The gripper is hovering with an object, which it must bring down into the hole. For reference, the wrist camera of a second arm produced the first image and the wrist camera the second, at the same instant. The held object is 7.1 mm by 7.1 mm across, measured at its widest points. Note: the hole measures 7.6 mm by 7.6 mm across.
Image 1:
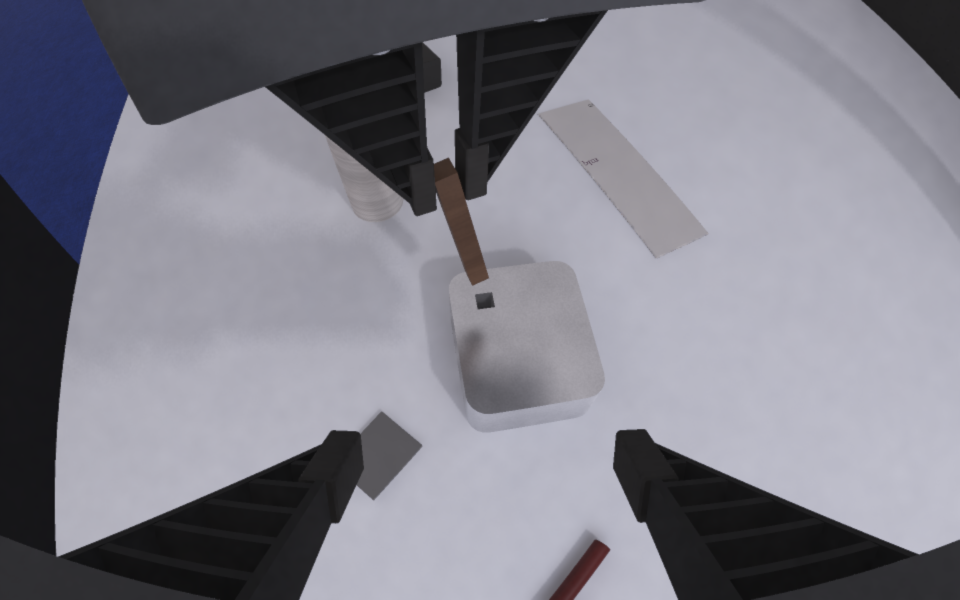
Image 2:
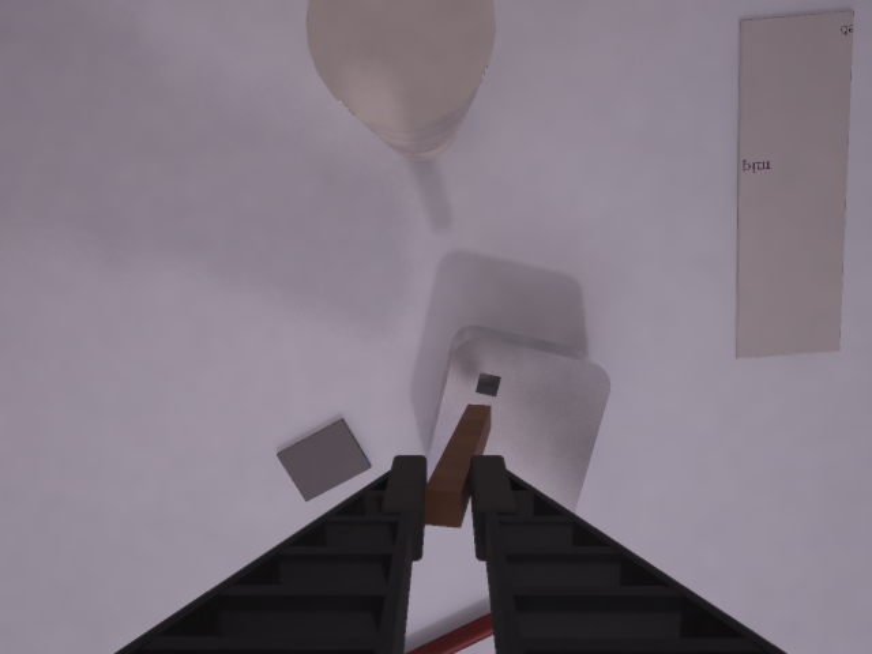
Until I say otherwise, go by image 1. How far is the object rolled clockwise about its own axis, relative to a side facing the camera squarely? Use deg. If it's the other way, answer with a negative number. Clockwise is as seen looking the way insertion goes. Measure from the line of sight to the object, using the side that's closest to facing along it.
-7
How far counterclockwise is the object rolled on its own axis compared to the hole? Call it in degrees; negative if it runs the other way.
+13
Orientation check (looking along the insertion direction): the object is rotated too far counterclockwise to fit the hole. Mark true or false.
True
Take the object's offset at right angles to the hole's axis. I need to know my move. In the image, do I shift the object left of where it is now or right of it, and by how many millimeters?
Right of it, 4 mm
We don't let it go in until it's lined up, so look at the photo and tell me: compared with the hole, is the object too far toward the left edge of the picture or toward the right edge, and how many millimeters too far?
Toward the left edge, 4 mm
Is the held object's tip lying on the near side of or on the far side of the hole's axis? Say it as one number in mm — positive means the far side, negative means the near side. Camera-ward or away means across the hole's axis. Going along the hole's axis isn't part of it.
-4
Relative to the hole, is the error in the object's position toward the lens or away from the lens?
Toward the lens
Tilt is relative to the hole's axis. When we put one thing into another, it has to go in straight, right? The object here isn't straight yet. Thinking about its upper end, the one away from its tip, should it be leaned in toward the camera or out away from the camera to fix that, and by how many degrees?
Out away from the camera, 2 degrees.
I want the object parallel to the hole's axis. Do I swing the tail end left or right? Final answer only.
Right
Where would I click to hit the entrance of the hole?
(484, 300)
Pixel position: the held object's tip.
(477, 274)
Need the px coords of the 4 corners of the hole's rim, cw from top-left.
(474, 294), (492, 292), (495, 307), (477, 309)
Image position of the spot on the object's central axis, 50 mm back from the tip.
(449, 192)
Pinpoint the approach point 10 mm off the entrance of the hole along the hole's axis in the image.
(485, 288)
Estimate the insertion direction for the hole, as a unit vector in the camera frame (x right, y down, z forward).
[-0.02, 0.50, 0.87]
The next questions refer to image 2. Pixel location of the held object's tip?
(479, 416)
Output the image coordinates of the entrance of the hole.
(488, 384)
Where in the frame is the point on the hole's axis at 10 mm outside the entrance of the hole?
(490, 393)
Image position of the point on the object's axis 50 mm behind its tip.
(451, 485)
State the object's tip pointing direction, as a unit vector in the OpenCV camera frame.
[0.19, -0.12, 0.97]
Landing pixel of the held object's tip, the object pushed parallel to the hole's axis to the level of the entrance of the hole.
(474, 390)
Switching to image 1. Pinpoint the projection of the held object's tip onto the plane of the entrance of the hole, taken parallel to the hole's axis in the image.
(476, 308)
